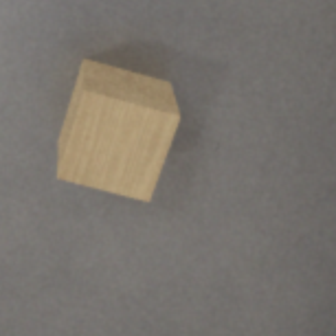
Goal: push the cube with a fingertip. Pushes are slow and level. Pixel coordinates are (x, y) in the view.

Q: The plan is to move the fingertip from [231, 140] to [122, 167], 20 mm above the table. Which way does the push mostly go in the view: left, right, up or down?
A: left

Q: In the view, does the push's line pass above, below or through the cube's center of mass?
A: Below it

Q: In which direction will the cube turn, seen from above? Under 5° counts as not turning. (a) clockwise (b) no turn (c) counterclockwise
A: a
